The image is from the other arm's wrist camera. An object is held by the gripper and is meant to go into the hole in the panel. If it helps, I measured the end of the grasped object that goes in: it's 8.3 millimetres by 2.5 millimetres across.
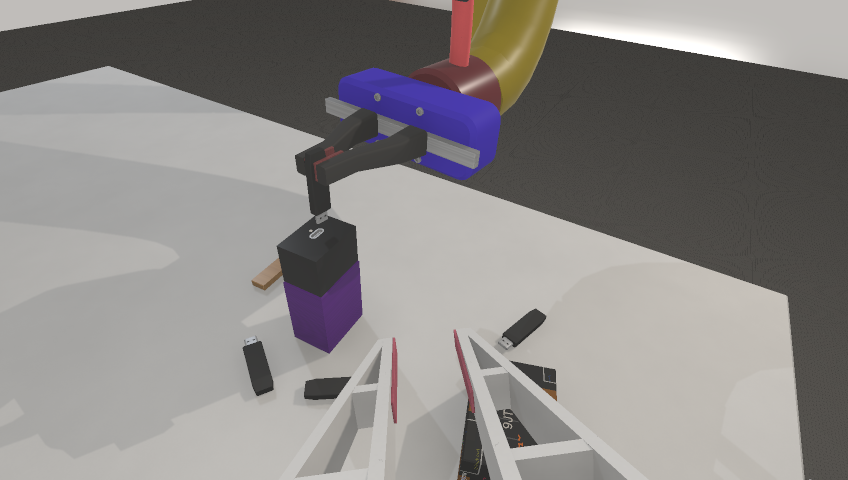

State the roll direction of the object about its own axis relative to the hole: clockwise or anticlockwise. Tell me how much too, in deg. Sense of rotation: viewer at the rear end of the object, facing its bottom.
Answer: Can't tell exactly from this view: probably between 22° clockwise and 6° anticlockwise. I'd look again from closer, or from another side.
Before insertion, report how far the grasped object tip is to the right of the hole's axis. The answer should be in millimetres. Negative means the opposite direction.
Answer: 4.0
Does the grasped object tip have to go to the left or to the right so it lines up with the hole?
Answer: Left
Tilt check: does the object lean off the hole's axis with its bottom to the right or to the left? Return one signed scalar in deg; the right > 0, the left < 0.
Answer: -1
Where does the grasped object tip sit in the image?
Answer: (322, 220)
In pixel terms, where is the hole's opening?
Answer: (316, 233)
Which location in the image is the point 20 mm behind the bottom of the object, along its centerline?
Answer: (318, 191)
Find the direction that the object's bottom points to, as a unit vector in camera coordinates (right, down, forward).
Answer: [-0.05, 0.81, 0.59]
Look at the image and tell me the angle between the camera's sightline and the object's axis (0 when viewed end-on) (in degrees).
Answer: 57
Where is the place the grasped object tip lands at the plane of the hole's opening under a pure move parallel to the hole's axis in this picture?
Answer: (323, 230)
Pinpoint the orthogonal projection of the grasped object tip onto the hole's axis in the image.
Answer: (315, 223)
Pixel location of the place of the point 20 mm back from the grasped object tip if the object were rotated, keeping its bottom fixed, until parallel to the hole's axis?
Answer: (318, 192)
